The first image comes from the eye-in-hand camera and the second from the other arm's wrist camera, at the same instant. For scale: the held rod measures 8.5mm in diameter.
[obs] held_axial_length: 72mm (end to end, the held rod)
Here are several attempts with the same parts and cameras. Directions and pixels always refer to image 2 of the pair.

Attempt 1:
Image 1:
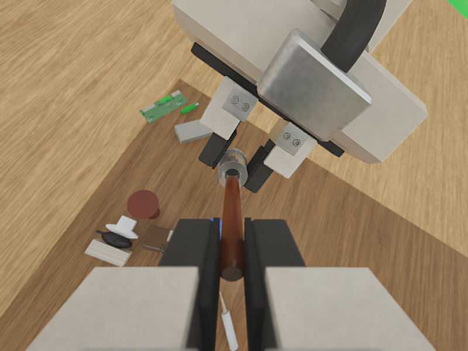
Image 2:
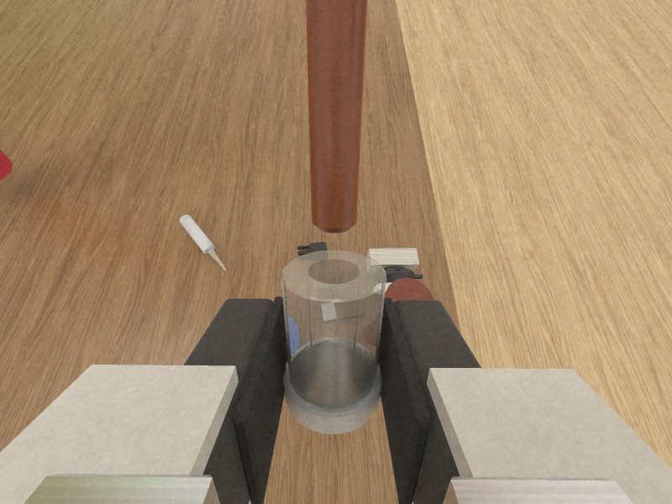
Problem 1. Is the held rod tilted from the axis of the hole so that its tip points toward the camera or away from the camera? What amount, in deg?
0 degrees

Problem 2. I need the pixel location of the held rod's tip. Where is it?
(334, 227)

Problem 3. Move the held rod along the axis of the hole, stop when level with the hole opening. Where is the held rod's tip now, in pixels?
(333, 270)

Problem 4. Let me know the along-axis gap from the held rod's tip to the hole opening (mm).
9.1

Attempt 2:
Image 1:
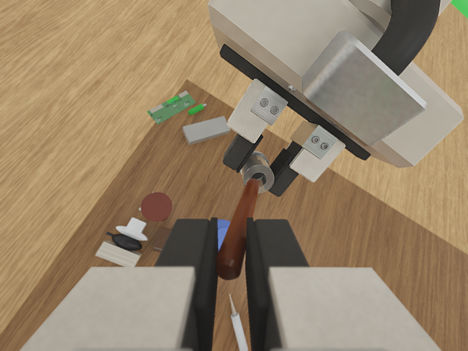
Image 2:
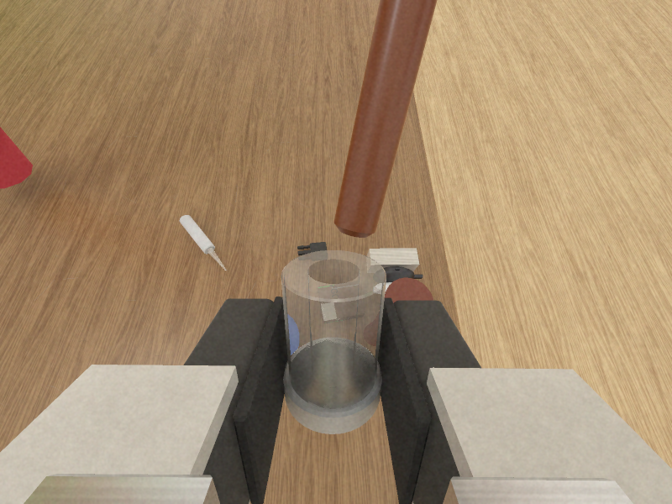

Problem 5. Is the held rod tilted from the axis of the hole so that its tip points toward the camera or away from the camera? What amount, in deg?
6 degrees toward

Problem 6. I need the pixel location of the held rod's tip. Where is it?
(353, 232)

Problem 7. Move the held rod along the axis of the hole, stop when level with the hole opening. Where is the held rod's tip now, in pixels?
(352, 265)

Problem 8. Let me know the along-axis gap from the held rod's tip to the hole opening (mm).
7.3

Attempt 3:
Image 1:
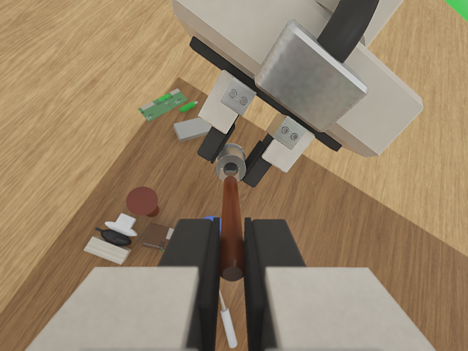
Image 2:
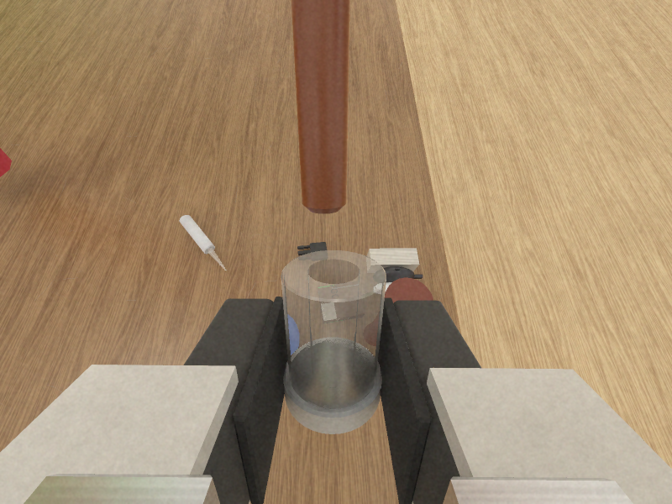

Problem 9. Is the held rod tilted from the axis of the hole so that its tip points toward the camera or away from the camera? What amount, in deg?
1 degree away

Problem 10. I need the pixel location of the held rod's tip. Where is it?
(324, 209)

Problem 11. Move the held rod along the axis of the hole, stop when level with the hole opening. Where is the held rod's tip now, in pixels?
(324, 263)

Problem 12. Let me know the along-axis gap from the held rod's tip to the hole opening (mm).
11.7

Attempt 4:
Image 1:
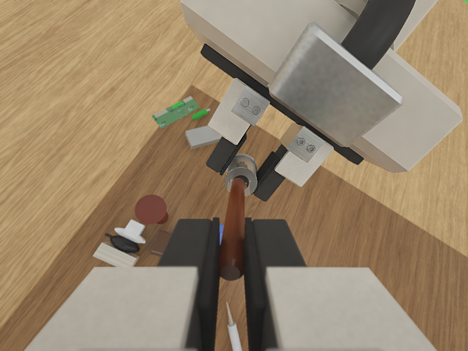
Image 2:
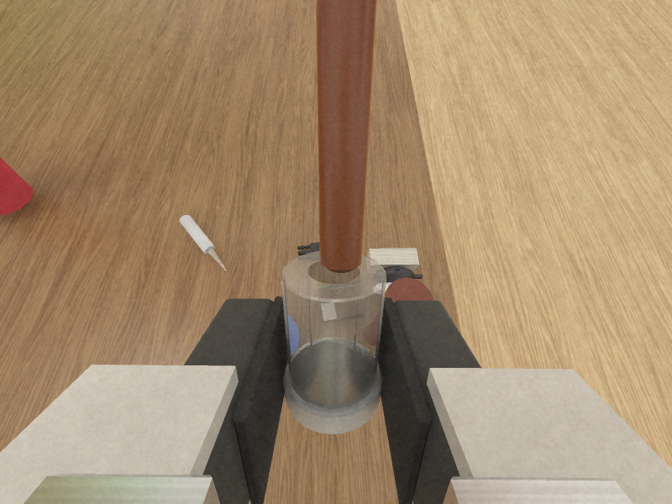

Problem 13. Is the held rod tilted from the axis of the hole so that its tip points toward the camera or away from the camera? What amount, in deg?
0 degrees

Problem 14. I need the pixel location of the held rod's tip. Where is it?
(340, 266)

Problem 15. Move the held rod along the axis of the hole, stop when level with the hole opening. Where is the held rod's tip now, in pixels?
(340, 268)

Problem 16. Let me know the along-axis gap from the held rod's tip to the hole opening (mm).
0.5
